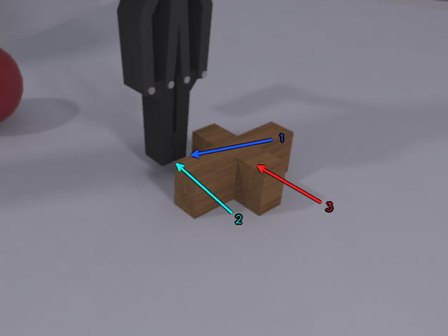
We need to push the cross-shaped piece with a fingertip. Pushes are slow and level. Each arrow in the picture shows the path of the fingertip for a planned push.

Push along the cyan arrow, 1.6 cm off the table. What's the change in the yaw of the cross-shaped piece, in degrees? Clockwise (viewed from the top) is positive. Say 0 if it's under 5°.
52
